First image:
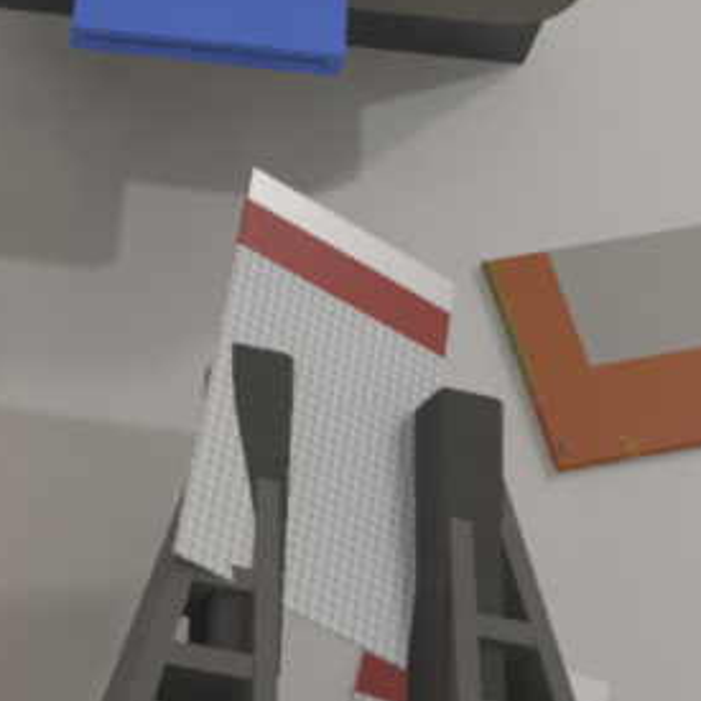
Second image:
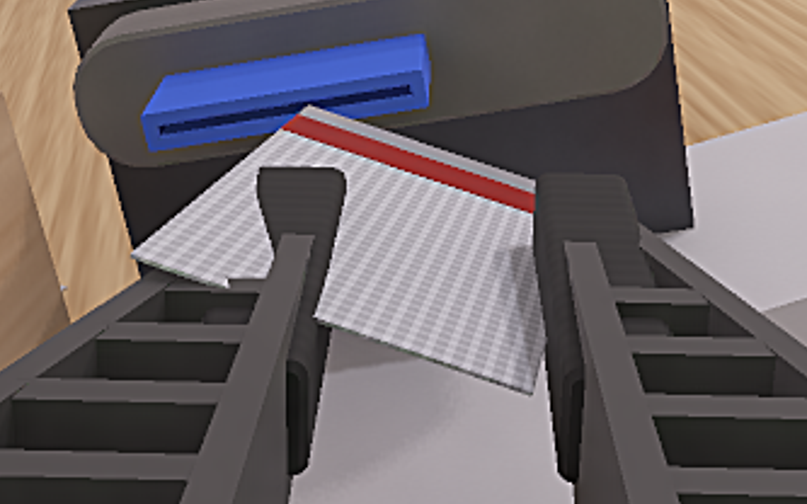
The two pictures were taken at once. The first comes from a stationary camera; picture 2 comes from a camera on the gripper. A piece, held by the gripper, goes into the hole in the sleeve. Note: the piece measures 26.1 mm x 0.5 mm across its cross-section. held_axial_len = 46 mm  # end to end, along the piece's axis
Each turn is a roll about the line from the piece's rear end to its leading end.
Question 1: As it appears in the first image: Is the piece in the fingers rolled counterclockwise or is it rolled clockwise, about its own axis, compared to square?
Clockwise

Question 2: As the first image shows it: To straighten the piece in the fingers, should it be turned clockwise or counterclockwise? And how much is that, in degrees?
Counterclockwise, 15°

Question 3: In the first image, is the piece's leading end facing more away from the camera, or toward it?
Away

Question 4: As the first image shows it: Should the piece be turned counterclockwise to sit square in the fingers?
Yes

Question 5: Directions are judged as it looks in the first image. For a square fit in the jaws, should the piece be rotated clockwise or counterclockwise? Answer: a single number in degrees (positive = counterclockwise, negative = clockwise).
+15
